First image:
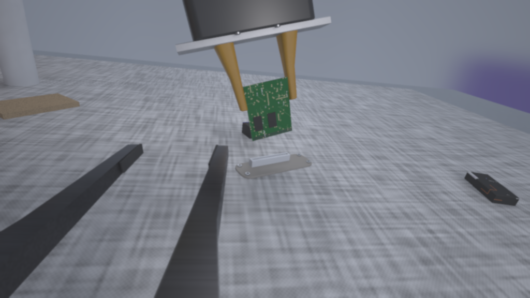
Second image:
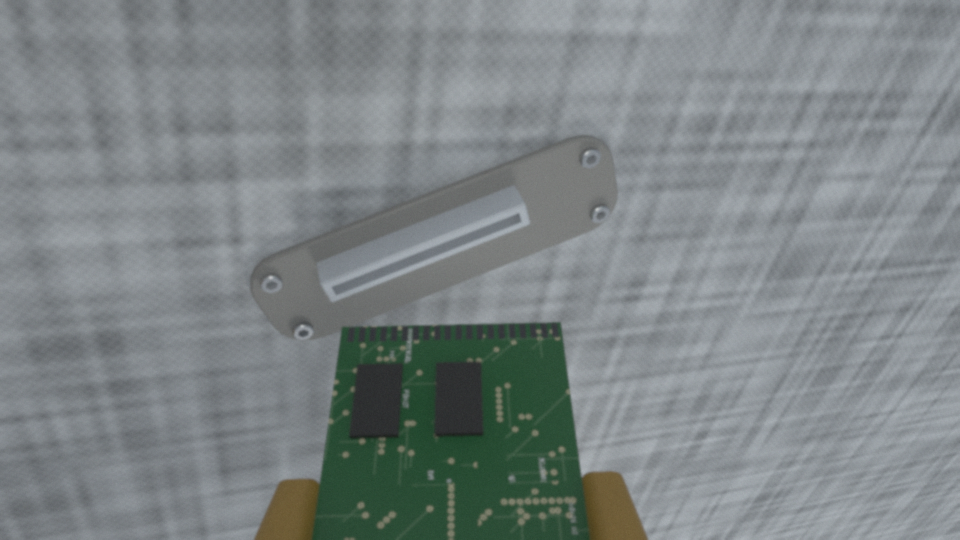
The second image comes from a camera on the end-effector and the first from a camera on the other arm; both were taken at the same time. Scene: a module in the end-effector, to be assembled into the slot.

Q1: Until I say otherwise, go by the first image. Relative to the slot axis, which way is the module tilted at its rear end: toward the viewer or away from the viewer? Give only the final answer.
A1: toward
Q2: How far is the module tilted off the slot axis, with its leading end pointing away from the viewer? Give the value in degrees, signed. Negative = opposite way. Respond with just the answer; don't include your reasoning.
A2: 8
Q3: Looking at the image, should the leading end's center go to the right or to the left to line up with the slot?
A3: right
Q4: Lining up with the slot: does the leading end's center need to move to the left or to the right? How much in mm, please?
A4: 1.0 mm right
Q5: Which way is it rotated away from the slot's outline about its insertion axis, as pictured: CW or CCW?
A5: CW
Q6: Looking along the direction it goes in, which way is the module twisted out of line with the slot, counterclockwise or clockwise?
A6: It's twisted 14° clockwise out of line.
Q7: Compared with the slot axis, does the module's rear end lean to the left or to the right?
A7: left
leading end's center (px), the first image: (272, 135)
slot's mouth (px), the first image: (270, 156)
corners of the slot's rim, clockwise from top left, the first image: (251, 158), (286, 152), (288, 154), (253, 160)
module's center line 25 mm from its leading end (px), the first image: (269, 112)
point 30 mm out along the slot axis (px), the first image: (274, 129)
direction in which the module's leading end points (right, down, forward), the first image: [0.13, 0.85, 0.52]
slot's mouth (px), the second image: (427, 254)
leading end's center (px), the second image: (451, 326)
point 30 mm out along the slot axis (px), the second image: (465, 357)
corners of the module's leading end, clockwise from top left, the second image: (342, 325), (559, 321), (559, 326), (343, 331)
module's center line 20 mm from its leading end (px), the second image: (451, 414)
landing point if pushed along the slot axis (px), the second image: (424, 251)
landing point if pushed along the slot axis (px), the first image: (269, 155)
